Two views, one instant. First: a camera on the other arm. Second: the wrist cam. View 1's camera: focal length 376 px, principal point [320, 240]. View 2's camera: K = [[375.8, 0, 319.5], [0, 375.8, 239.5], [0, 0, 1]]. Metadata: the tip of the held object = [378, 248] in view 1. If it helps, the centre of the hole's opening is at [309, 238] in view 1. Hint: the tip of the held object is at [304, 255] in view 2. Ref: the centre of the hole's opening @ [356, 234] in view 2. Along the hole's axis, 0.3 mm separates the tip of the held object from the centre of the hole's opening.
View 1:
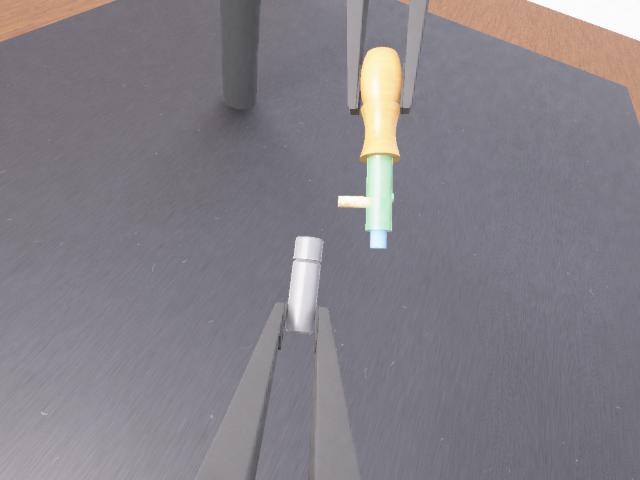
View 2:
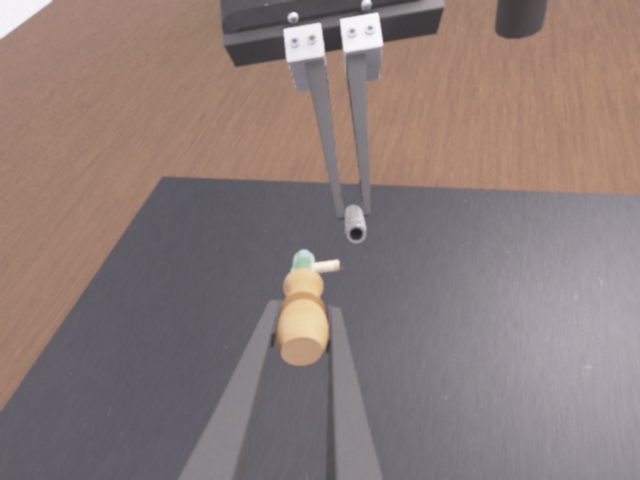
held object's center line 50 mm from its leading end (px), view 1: [380, 98]
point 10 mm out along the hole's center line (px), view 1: [313, 206]
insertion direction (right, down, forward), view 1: [-0.11, 0.98, -0.14]
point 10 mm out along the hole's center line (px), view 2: [357, 243]
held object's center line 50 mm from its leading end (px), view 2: [302, 318]
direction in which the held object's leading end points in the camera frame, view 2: [-0.03, -0.32, 0.95]
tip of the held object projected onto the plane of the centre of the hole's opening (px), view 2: [304, 255]
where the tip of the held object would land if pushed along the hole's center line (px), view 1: [378, 249]

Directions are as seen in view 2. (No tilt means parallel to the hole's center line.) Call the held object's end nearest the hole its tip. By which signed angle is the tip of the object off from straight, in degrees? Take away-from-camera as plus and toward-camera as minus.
+3°

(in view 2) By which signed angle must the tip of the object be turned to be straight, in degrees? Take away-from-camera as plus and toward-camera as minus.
-3°

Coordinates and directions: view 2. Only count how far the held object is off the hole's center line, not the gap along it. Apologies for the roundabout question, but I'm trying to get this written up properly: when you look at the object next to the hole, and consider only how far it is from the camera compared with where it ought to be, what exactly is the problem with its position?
It's too far from the camera

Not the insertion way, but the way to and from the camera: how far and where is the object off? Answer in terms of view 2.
10.2 mm too far from the camera

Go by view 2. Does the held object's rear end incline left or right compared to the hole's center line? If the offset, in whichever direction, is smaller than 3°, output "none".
right

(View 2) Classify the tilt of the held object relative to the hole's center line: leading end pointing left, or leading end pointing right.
left
